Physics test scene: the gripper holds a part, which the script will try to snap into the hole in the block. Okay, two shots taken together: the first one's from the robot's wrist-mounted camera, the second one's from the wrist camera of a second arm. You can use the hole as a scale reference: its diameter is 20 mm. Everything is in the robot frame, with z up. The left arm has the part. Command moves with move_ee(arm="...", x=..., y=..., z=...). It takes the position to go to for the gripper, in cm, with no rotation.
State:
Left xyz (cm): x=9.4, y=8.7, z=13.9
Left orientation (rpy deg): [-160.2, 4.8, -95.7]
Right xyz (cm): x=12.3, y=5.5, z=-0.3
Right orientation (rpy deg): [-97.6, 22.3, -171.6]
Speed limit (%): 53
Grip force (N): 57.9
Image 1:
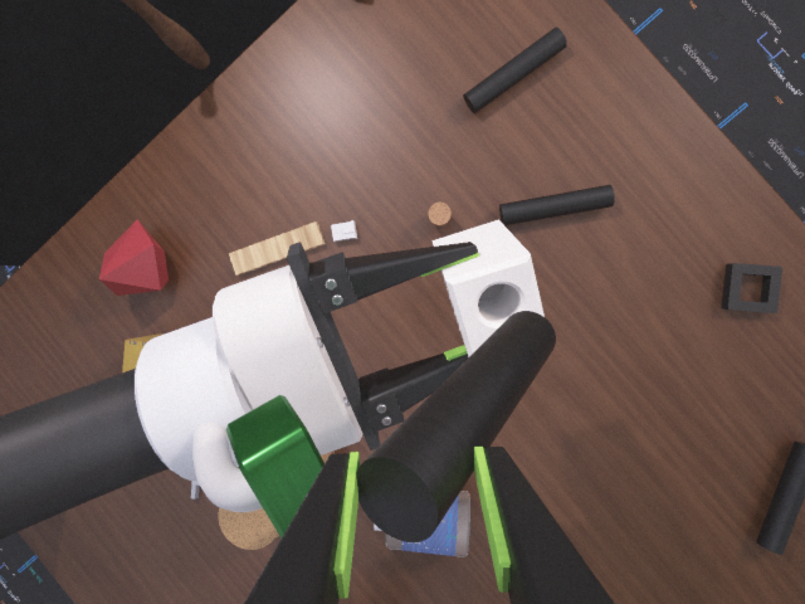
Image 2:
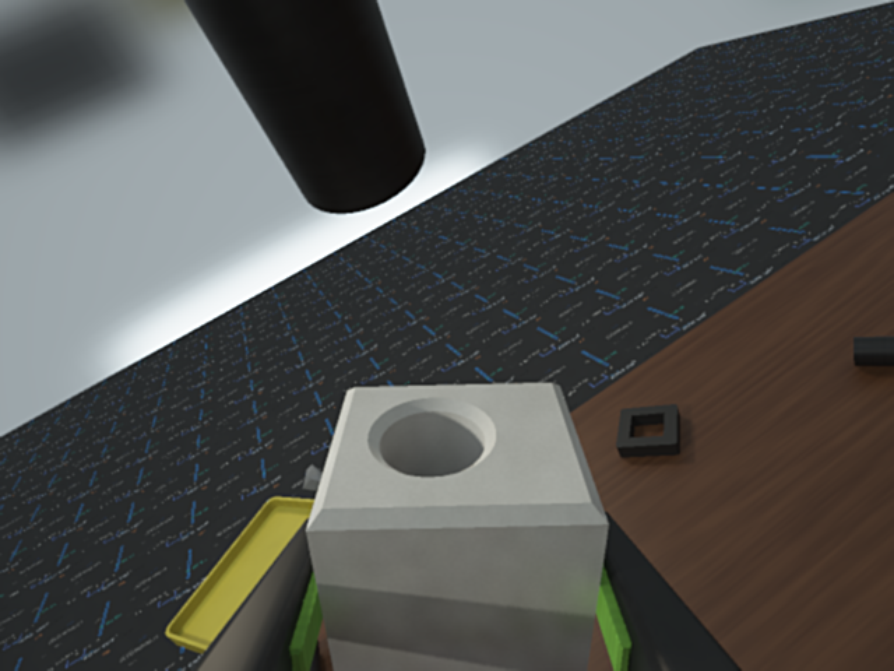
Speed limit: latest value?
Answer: 53%
